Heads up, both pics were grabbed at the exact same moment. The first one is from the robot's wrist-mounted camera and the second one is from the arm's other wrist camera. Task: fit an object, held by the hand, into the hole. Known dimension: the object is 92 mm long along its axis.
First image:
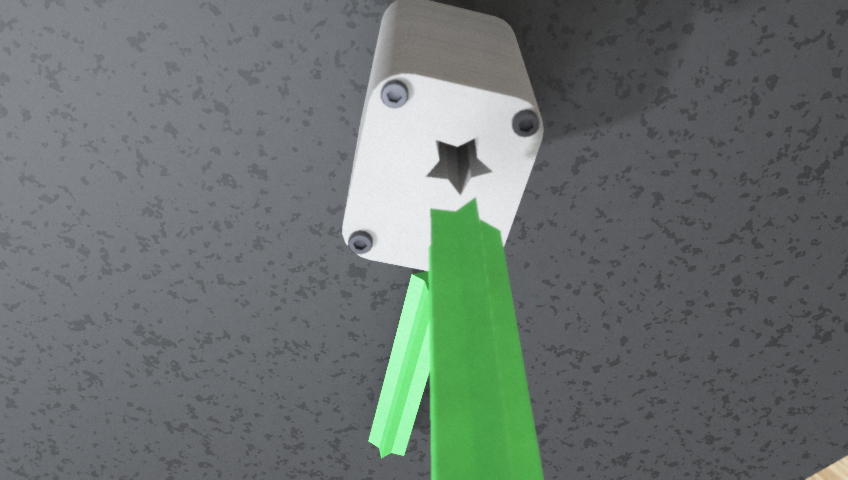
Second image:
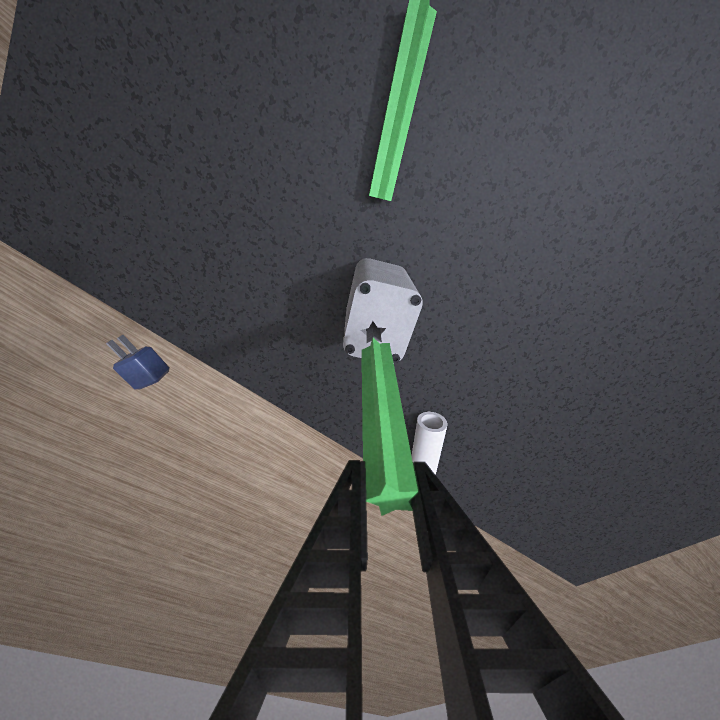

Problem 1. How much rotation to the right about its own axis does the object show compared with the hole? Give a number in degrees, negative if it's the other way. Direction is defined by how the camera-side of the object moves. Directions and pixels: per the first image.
-11

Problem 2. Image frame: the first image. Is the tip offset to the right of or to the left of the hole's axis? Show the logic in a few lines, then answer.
Tip at (461, 229), hole at (458, 164)
Gap along the axis ≈ 27.1 mm
Pushed straight in, it lands at (456, 171)
Its miss has a component of 2.5 px to the left
Scale that way ≈ 3.98 px/mm
Offset = 2.5 / 3.98 = 0.6 mm
=> left

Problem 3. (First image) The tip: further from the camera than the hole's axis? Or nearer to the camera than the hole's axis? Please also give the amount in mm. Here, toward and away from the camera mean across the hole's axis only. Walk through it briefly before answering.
The first image: tip at (461, 229), hole at (458, 164)
The second image: tip at (376, 350), hole at (373, 333)
Let g be the gap along the axis, d the offset away from the first image's camera, and s the offset to the right in the first image
s ≈ -0.6 mm
In the first image it looks 14.3 mm out along the axis: 0.46 g + 0.89 d = 14.3
In the second image it looks 10.0 mm out along the axis: 0.43 g - 0.9 d - 0.02 s = 10.0
Solving: g = 27.3 mm, d = 2.0 mm
=> further, 2.0 mm

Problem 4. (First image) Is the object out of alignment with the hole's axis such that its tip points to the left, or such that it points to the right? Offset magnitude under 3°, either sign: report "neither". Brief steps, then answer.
Tip at (461, 229)
50 mm back along its center line: (474, 386)
If it were straight, that would be at (473, 390)
The difference has a component of 1.6 px to the right
At about 6.05 px/mm, that's 1.6 / 6.05 = 0.3 mm
Its back end leans asin(0.3 / 50) = 0° that way
=> neither

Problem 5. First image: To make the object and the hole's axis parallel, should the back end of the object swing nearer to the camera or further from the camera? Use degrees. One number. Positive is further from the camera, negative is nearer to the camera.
+1

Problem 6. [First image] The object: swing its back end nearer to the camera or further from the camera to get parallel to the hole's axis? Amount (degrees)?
further, 1°
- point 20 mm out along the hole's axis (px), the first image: (461, 205)
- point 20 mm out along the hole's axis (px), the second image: (375, 347)
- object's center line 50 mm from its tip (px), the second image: (382, 408)
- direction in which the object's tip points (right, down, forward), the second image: [0.00, -0.53, 0.85]
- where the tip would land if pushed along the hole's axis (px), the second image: (374, 330)

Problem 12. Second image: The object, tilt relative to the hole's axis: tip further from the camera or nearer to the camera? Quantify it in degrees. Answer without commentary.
nearer, 1°
